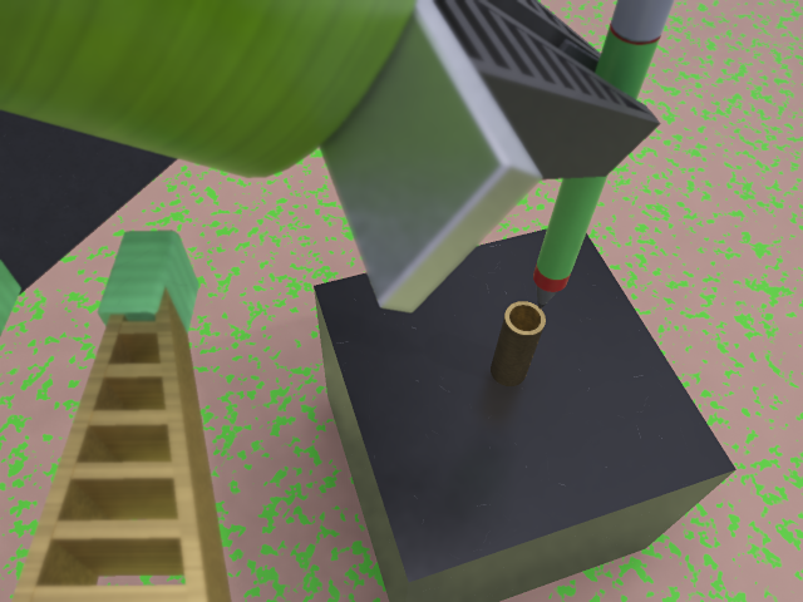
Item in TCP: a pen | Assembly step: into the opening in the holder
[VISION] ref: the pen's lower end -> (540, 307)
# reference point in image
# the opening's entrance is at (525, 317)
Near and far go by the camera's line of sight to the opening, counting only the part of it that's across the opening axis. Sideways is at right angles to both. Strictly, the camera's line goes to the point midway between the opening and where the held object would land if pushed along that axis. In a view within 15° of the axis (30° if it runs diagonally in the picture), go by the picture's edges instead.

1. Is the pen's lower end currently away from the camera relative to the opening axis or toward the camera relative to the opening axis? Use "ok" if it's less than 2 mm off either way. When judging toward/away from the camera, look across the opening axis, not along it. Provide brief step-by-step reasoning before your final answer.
Leading end at (540, 307), opening at (525, 317)
Gap along the axis ≈ 14.2 mm
Pushed straight in, it lands at (532, 330)
Its miss has a component of 10.0 px toward the camera
Scale that way ≈ 2.32 px/mm
Offset = 10.0 / 2.32 = 4.3 mm
=> toward

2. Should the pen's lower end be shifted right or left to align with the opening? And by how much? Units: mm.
3.7 mm left

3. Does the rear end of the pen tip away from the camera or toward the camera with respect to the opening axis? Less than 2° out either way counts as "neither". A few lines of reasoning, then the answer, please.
Leading end at (540, 307)
50 mm back along its center line: (575, 204)
If it were straight, that would be at (575, 204)
The difference has a component of 0.0 px toward the camera
At about 2.61 px/mm, that's 0.0 / 2.61 = 0.0 mm
Its rear end leans asin(0.0 / 50) = 0° that way
=> neither

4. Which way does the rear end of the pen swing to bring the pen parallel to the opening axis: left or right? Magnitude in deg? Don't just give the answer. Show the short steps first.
Leading end at (540, 307)
50 mm back along its center line: (575, 204)
If it were straight, that would be at (575, 204)
The difference has a component of 0.0 px right
At about 3.73 px/mm, that's 0.0 / 3.73 = 0.0 mm
Its rear end leans asin(0.0 / 50) = 0° that way
=> 0°

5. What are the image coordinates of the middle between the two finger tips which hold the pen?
(608, 118)

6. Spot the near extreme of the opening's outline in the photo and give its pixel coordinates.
(521, 330)

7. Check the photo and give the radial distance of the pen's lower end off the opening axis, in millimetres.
5.7
